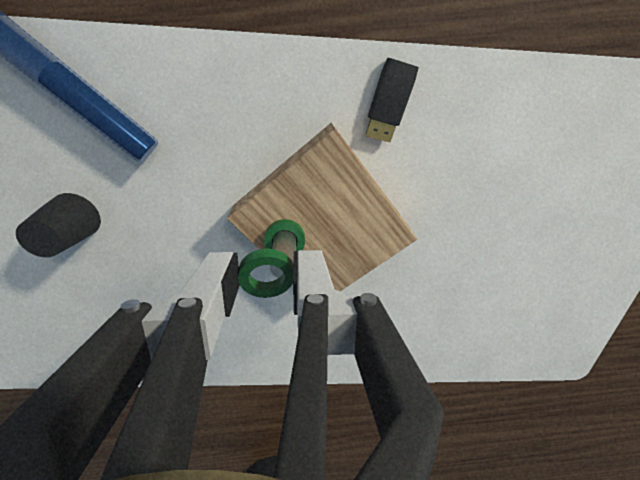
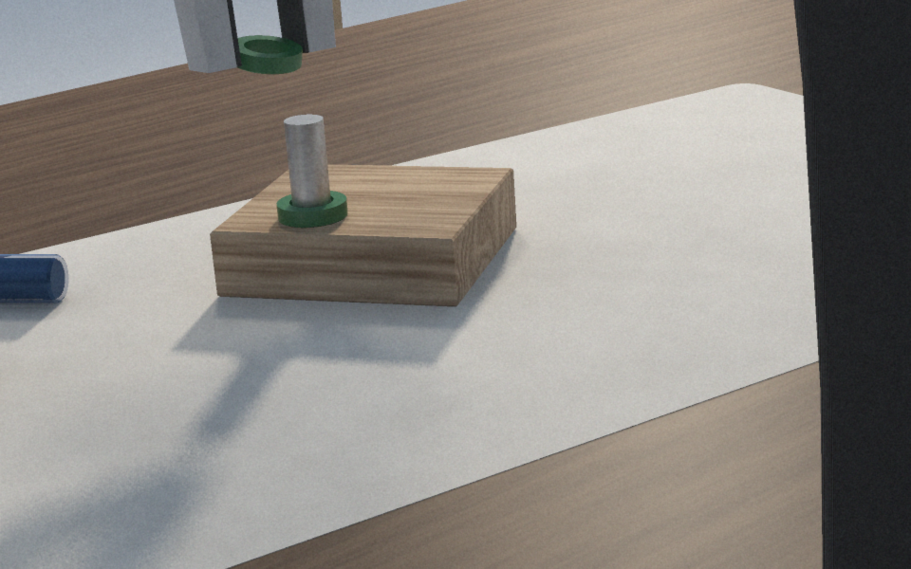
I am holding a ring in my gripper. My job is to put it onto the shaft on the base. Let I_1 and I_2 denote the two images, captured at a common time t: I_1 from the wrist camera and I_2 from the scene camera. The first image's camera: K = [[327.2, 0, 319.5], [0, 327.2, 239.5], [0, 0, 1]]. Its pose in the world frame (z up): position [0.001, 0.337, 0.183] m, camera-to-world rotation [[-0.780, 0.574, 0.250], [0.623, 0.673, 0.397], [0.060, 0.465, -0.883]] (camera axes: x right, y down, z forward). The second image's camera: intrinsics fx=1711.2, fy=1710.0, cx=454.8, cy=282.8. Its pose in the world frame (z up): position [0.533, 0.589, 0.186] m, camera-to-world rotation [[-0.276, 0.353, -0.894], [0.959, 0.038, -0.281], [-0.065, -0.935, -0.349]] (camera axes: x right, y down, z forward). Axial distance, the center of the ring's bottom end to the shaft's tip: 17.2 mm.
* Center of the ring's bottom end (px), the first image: (266, 269)
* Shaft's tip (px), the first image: (282, 267)
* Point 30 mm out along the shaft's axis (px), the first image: (279, 309)
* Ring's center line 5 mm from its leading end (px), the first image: (266, 277)
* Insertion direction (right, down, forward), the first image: [-0.06, -0.47, 0.88]
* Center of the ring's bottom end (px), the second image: (265, 62)
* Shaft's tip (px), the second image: (303, 119)
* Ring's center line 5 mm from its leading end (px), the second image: (266, 47)
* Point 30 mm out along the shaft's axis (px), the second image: (293, 22)
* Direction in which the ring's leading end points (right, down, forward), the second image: [-0.10, 0.90, 0.42]
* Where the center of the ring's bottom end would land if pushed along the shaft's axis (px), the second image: (271, 117)
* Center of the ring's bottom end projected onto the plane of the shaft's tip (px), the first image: (269, 248)
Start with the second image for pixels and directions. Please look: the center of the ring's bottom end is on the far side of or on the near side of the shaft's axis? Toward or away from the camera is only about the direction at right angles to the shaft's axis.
Far side
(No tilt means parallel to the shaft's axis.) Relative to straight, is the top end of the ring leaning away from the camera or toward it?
It leans 6 degrees toward the camera.
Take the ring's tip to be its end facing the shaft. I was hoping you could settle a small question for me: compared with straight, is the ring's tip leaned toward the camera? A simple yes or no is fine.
No
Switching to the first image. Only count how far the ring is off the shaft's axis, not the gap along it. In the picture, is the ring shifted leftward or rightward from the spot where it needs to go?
It's shifted leftward.
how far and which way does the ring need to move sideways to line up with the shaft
6.9 mm right
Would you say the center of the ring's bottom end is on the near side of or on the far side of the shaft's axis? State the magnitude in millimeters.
Near side, 9.4 mm
